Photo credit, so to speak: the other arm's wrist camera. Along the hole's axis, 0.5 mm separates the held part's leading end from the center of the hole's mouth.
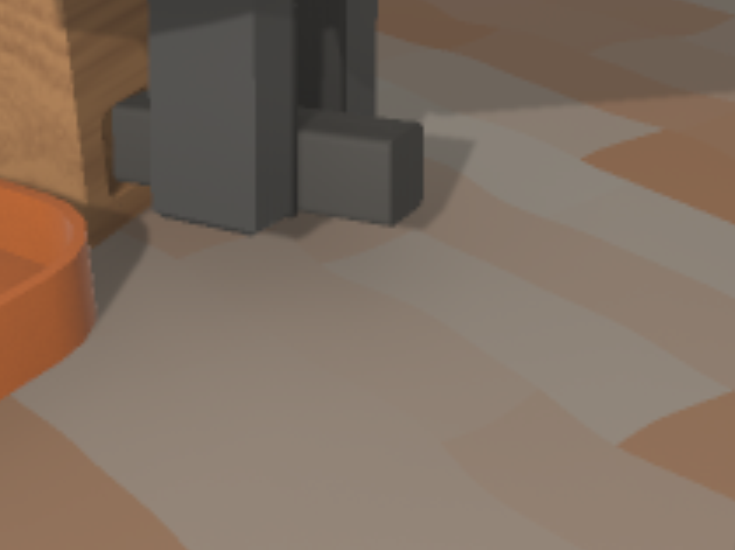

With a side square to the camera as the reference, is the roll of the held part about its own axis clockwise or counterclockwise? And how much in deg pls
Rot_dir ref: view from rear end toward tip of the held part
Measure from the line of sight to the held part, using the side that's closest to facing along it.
18.2° counterclockwise

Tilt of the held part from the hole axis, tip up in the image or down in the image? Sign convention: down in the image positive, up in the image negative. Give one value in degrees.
1.2

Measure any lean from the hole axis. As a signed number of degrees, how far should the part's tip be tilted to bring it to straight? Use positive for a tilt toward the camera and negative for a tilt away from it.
-2.4°

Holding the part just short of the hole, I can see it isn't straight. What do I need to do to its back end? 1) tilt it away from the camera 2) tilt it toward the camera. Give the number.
2

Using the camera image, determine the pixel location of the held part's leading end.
[134, 134]

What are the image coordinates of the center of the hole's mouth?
[131, 141]

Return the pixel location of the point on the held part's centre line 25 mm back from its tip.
[255, 151]

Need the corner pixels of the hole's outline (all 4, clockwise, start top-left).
[101, 116], [150, 84], [159, 165], [111, 200]
